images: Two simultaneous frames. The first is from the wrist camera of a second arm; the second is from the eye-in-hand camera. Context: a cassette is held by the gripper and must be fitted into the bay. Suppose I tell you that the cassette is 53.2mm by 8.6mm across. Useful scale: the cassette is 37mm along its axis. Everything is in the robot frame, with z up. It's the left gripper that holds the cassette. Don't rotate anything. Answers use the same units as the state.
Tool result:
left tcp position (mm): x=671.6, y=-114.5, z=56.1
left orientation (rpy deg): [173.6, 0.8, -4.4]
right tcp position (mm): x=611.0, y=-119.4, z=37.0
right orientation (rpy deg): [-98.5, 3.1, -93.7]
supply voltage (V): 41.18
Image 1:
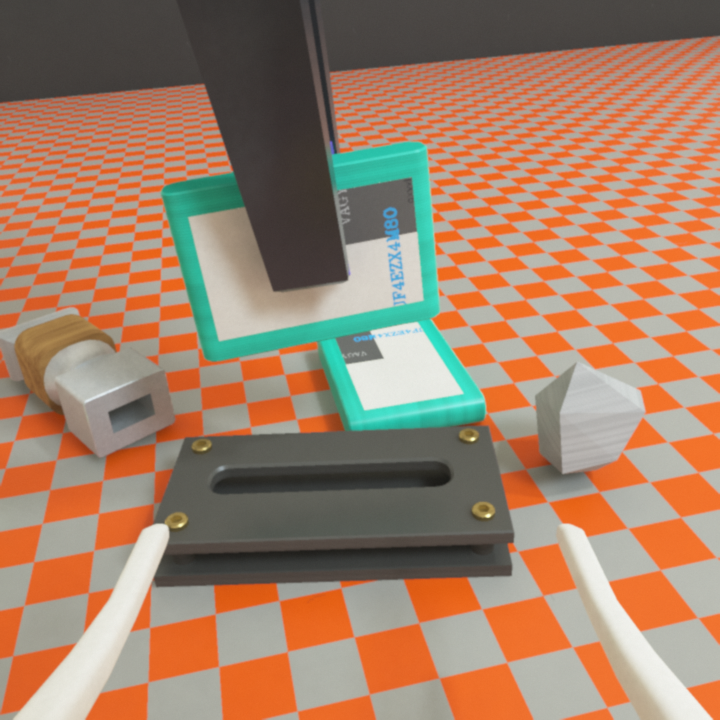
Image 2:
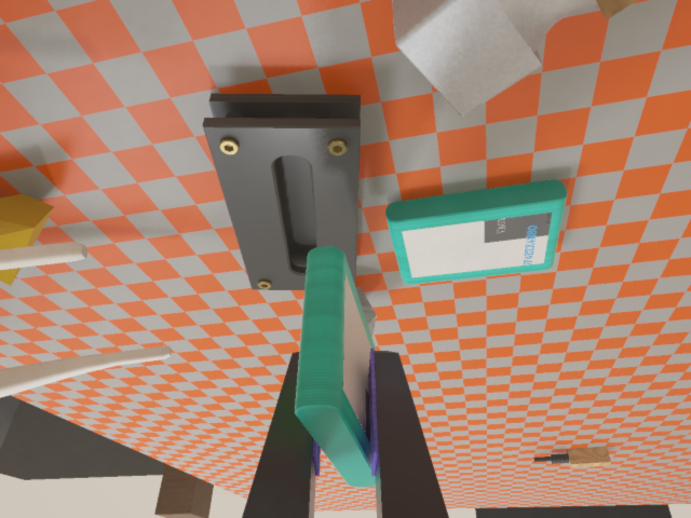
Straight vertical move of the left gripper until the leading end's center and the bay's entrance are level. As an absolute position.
x=671.6, y=-114.5, z=27.6
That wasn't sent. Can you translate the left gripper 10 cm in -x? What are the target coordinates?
x=571.6, y=-114.5, z=56.1
